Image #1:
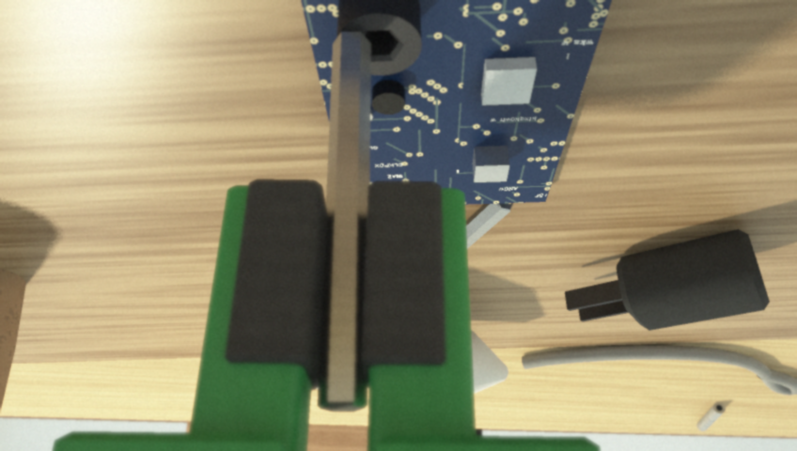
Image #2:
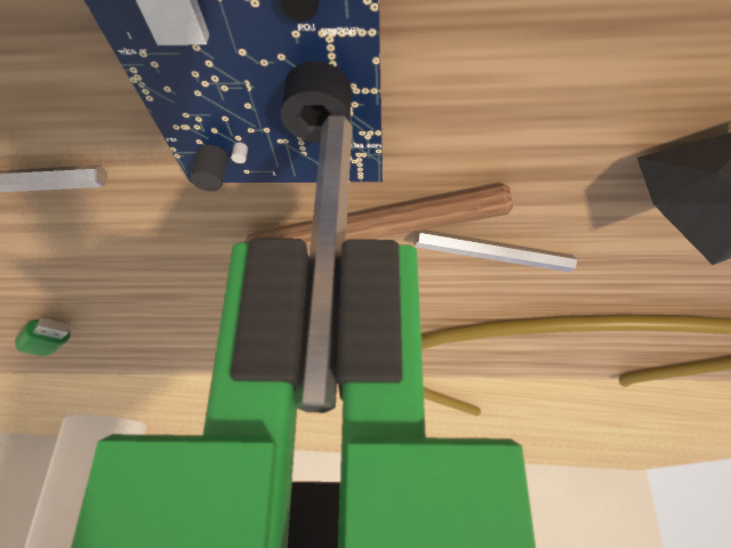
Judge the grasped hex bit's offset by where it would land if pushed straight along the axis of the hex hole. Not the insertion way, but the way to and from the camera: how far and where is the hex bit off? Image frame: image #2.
0.6 mm too far from the camera

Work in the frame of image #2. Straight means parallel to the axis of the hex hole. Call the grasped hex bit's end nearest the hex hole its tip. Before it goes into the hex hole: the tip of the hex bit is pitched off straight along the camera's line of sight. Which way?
Away from the lens

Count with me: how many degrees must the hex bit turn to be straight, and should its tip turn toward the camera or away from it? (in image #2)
2 degrees, toward the camera.

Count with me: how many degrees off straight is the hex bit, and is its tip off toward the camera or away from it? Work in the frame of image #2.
2 degrees, away from the camera.

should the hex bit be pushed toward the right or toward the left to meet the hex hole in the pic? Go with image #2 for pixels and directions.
toward the left

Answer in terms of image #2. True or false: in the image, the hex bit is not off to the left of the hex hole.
True

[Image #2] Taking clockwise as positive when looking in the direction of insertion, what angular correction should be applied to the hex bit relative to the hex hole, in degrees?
-3°
